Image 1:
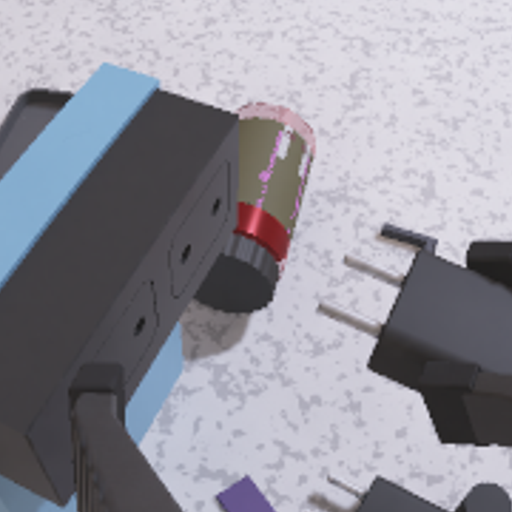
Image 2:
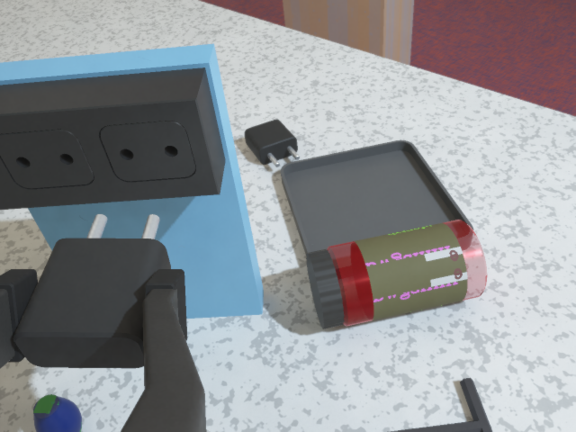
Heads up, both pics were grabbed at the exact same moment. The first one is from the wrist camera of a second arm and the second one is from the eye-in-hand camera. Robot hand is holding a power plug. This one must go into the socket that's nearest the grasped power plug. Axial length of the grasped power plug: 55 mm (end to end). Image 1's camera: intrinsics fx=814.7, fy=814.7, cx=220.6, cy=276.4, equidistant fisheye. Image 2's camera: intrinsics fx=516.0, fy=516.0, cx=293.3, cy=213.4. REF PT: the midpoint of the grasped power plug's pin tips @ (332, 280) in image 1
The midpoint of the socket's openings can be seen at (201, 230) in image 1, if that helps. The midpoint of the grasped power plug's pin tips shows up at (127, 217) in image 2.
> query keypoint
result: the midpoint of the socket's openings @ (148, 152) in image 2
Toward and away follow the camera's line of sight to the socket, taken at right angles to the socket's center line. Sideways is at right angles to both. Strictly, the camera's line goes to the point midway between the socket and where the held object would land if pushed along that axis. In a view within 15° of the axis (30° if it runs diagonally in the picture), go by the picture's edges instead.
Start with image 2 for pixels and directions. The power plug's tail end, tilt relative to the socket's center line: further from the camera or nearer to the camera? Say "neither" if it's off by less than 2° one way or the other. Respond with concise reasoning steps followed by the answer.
If it were straight, the power plug would be seen about 45° from end-on
It's seen about 48° from end-on
Its tail end leans 48 - 45 = 3° further from the camera, so its tip points nearer to the camera
Answer: Further
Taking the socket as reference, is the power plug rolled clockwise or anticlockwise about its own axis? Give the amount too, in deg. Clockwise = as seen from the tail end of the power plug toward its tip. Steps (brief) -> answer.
Across its tip, its midline runs from (96, 217) to (159, 217)
Matched to the socket, that would run from (96, 219) to (159, 215)
So it's rolled about 5° clockwise
Answer: Clockwise, 5°
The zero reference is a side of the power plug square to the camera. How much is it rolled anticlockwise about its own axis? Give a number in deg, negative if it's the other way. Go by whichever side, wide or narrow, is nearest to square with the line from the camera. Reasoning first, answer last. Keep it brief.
Across its tip, its midline runs from (96, 217) to (159, 217)
Square to the camera, that would run from (95, 207) to (159, 227)
So it's rolled about 25° anticlockwise
Answer: 25
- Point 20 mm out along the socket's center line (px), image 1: (265, 255)
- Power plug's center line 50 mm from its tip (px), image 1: (499, 353)
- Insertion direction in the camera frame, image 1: [-0.90, -0.36, 0.26]
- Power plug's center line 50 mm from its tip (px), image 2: (87, 338)
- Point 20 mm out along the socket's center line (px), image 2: (138, 182)
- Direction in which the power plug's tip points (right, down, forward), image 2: [0.01, -0.70, 0.71]
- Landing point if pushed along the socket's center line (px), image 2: (150, 154)
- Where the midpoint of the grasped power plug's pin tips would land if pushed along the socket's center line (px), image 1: (202, 230)
